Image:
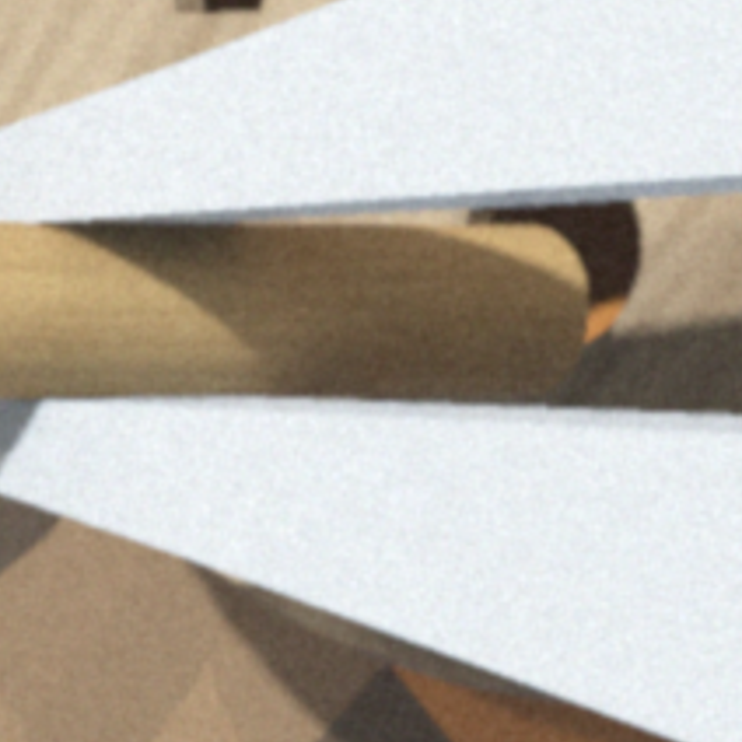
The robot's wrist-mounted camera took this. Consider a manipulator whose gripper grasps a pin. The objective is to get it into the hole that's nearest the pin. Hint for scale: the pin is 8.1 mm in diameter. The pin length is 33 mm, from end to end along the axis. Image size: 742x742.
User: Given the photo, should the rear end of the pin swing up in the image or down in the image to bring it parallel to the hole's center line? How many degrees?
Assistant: down, 1°
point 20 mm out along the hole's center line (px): (235, 249)
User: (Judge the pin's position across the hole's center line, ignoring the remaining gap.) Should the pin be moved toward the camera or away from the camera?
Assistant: away from the camera
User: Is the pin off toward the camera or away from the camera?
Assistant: toward the camera
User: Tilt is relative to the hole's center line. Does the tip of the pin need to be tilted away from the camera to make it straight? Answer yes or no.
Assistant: yes
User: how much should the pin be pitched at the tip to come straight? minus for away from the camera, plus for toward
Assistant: -14°
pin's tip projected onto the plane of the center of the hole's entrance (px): (561, 310)
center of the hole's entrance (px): (540, 250)
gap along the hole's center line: 2 mm
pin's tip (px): (528, 310)
